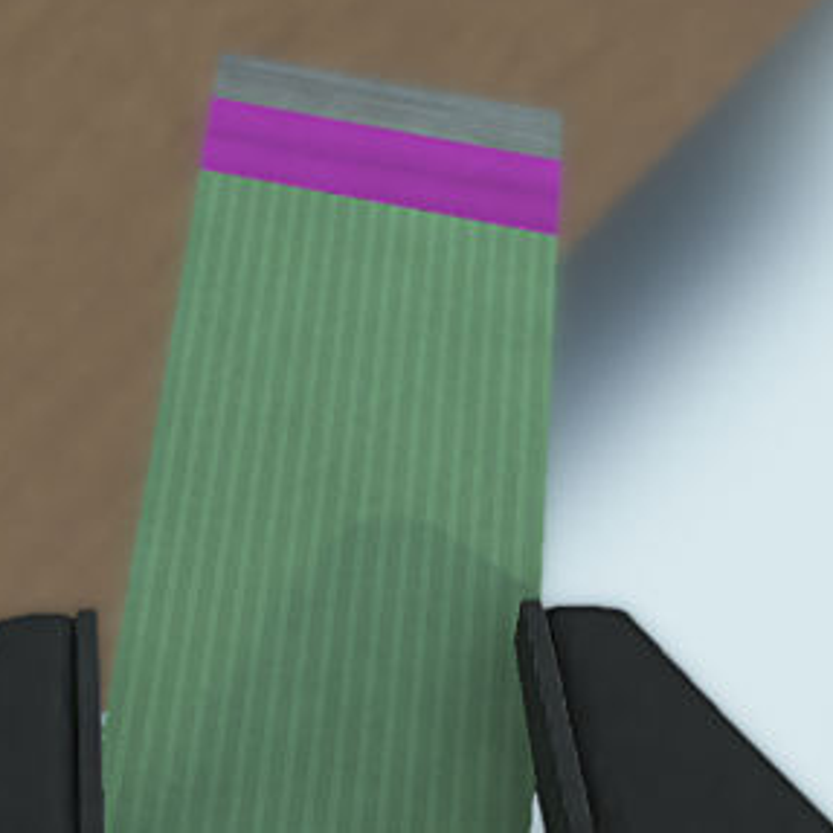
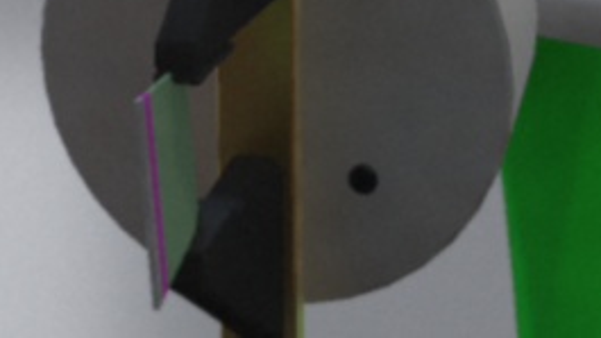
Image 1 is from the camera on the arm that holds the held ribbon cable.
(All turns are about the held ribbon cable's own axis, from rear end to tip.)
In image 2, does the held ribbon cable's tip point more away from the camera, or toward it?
toward
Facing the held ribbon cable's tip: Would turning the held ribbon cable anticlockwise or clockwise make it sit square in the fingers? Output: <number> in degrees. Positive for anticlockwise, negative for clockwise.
-5.8
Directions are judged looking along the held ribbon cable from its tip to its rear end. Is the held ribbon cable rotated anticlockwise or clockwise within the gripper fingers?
anticlockwise
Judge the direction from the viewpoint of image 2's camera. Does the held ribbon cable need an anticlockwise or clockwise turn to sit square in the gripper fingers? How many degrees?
clockwise, 5.8°
